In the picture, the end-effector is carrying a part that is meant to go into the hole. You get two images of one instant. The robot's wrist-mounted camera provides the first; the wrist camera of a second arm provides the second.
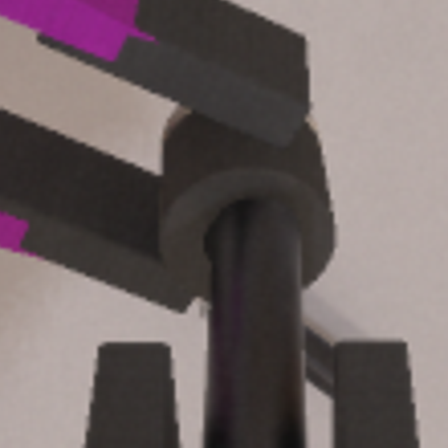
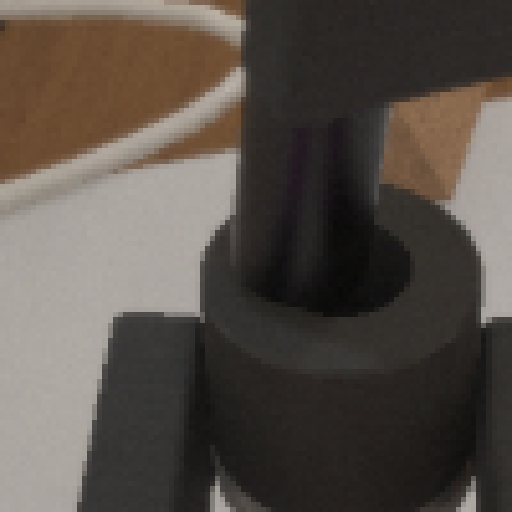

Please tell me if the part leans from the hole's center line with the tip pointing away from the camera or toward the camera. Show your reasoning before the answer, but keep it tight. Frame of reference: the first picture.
If it were straight, the part would be seen about 38° from end-on
It's seen about 44° from end-on
Its tail end leans 44 - 38 = 6° away from the camera, so its tip points toward the camera
Answer: Toward

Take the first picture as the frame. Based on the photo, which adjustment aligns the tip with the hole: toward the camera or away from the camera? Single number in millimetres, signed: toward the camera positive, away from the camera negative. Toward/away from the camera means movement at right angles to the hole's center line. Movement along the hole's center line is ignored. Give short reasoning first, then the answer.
The first picture: tip at (256, 229), hole at (247, 242)
The second picture: tip at (298, 257), hole at (340, 266)
Let g be the gap along the axis, d the offset away from the first picture's camera, and s the offset to the right in the first picture
s ≈ 1.3 mm
In the first picture it looks -1.6 mm out along the axis: 0.63 g + 0.78 d = -1.6
In the second picture it looks -3.4 mm across the axis (right is positive): 0.88 d - 0.48 s = -3.4
Solving: g = 1.4 mm, d = -3.2 mm
Answer: -3.2

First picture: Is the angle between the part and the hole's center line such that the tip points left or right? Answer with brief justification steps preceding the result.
Tip at (256, 229)
30 mm back along its center line: (254, 421)
If it were straight, that would be at (271, 403)
The difference has a component of 18.4 px left
At about 9.26 px/mm, that's 18.4 / 9.26 = 2.0 mm
Its tail end leans asin(2.0 / 30) = 4° that way, so its tip points right
Answer: Right
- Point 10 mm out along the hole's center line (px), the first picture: (251, 293)
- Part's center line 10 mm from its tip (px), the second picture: (309, 162)
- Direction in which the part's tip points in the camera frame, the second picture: [-0.09, 0.83, 0.56]
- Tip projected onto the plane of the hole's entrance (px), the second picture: (299, 270)
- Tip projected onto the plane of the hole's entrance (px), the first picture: (256, 222)

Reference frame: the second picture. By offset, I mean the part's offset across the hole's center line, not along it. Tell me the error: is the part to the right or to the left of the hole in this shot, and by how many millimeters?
To the left, 3.4 millimeters

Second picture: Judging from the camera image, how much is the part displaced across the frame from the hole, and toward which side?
3.4 mm toward the left
